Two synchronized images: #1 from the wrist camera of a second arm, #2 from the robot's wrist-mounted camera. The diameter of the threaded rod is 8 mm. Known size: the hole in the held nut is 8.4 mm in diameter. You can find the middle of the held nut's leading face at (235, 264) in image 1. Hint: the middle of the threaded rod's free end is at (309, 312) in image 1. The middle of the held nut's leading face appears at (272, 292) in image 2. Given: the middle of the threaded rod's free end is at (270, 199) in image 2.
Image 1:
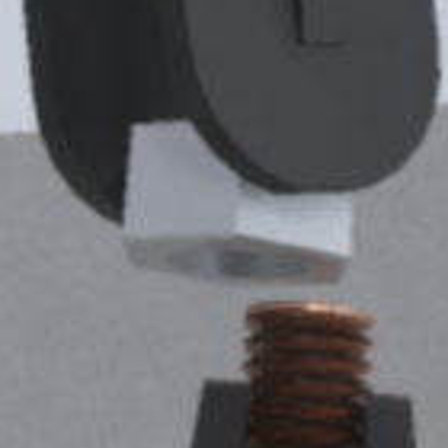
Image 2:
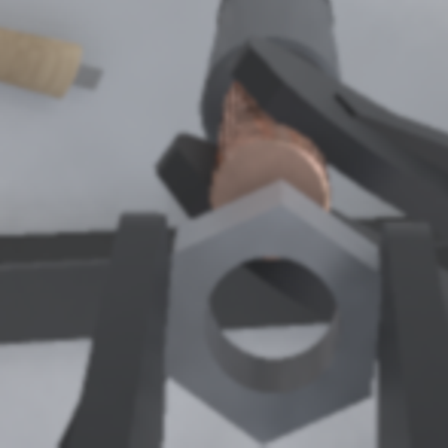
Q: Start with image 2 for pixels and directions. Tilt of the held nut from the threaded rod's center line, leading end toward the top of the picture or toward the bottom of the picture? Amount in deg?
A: 0 degrees

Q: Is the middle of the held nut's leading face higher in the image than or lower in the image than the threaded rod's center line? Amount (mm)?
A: lower, 5.6 mm

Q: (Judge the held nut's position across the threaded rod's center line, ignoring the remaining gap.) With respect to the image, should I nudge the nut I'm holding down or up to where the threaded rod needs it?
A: up
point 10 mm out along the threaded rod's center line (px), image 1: (318, 146)
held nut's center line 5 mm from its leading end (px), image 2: (272, 316)
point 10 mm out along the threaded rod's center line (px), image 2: (269, 239)
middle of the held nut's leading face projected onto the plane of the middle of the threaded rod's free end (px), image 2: (272, 284)
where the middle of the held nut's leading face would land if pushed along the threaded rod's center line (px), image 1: (233, 295)

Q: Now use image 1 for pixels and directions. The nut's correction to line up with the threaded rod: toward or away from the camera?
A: Away

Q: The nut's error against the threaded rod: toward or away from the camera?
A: Toward
